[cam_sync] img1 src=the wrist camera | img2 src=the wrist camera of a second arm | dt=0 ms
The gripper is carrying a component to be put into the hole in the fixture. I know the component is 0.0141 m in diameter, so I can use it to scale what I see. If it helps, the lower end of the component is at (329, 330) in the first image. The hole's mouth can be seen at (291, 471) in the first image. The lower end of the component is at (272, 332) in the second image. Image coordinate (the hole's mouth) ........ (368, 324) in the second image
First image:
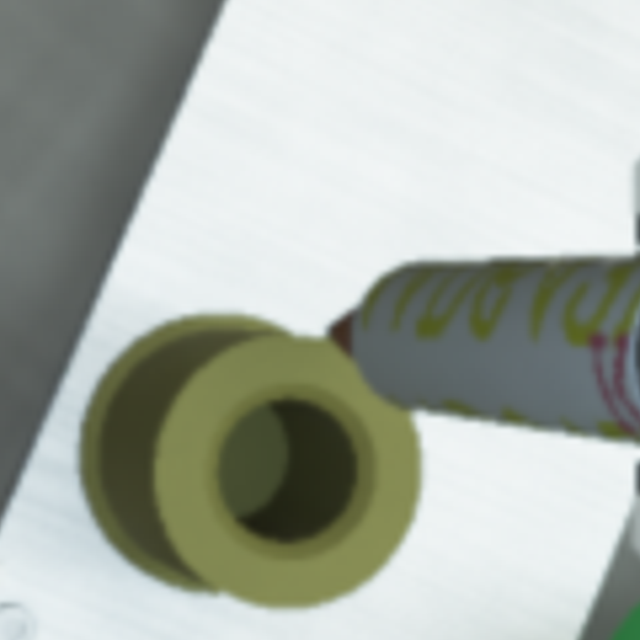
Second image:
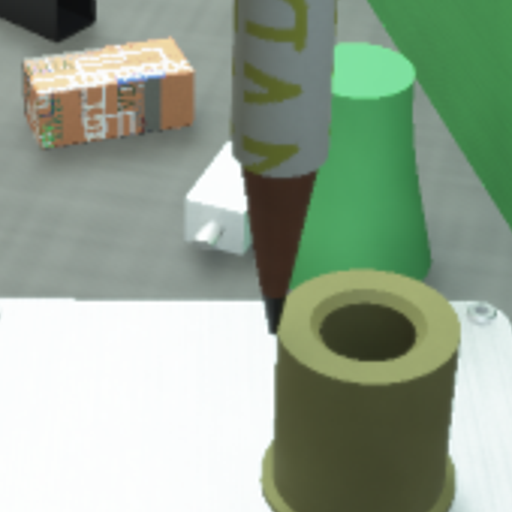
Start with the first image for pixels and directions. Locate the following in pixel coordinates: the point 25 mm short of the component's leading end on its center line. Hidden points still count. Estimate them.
(399, 334)

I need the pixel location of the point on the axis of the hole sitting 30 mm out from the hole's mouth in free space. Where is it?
(374, 493)

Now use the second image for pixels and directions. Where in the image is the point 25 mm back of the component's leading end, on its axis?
(277, 198)

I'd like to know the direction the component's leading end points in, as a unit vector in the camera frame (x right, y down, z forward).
[-0.09, 0.89, 0.45]

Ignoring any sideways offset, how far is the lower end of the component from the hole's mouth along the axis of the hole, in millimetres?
0.2 mm

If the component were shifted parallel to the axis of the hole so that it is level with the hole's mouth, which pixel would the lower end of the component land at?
(272, 333)

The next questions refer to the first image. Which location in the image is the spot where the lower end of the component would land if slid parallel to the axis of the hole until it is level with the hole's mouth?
(329, 330)

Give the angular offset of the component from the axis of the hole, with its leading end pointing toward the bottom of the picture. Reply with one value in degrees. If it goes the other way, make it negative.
-0.1

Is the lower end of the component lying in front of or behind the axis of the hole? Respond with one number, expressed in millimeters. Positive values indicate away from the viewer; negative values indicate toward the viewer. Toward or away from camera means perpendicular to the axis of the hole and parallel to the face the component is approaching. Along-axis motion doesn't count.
1.6

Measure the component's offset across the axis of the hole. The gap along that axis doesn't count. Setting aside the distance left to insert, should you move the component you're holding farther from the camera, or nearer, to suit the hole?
Nearer

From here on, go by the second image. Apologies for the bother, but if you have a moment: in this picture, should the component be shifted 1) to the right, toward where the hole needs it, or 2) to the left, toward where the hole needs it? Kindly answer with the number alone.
1

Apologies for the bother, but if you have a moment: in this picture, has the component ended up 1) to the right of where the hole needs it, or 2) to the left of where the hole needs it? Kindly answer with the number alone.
2

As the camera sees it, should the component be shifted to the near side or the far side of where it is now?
the far side

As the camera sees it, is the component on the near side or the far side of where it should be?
the near side
